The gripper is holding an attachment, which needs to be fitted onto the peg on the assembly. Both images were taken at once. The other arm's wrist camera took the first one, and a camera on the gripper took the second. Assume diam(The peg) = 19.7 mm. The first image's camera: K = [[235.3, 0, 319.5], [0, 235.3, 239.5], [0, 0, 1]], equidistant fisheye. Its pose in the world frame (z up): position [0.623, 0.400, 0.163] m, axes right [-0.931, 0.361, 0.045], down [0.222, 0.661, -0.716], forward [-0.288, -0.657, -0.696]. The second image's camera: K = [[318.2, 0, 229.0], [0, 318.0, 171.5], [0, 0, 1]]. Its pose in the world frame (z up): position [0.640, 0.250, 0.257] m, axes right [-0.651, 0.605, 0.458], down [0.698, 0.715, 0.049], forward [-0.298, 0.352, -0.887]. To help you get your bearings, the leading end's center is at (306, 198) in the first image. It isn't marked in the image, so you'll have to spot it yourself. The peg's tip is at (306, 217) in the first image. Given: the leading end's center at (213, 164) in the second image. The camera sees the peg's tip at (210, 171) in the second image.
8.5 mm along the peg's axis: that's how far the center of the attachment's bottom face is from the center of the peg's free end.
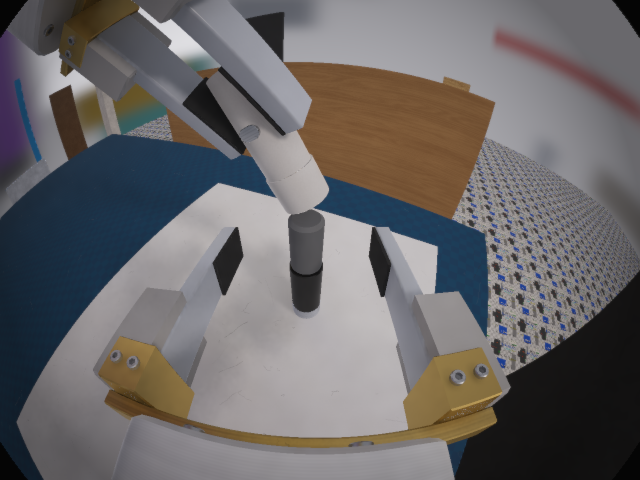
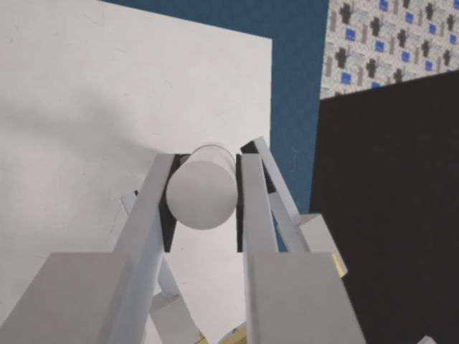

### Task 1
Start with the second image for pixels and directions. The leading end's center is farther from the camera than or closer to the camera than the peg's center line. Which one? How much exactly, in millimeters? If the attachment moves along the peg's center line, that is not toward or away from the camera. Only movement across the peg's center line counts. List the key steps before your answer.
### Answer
The second image: leading end at (213, 164), peg at (210, 171)
The first image: leading end at (306, 198), peg at (306, 217)
Let g be the gap along the axis, d the offset away from the second image's camera, and s the offset downward in the second image
s ≈ -4.5 mm
In the second image it looks 1.0 mm out along the axis: 0.41 g + 0.91 d + 0.03 s = 1.0
In the first image it looks 9.9 mm out along the axis: 0.78 g - 0.31 d - 0.54 s = 9.9
Solving: g = 8.5 mm, d = -2.6 mm
=> closer, 2.6 mm
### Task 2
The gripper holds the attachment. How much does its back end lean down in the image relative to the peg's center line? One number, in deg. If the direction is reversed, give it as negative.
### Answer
9
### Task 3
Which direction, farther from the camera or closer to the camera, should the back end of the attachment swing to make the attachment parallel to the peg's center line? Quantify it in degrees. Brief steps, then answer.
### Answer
Leading end at (213, 164)
50 mm back along its center line: (207, 181)
If it were straight, that would be at (262, 167)
The difference has a component of 46.9 px closer to the camera
At about 2.13 px/mm, that's 46.9 / 2.13 = 22.0 mm
Its back end leans asin(22.0 / 50) = 26° that way, so its leading end points farther from the camera
=> farther, 26 degrees
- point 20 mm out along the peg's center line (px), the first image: (306, 184)
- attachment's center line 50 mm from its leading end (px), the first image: (256, 112)
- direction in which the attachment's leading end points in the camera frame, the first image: [0.42, 0.69, 0.58]
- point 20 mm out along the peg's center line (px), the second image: (225, 173)
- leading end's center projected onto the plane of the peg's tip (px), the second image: (207, 163)
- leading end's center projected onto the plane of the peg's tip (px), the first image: (306, 211)
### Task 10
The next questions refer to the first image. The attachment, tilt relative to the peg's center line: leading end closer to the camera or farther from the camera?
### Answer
closer
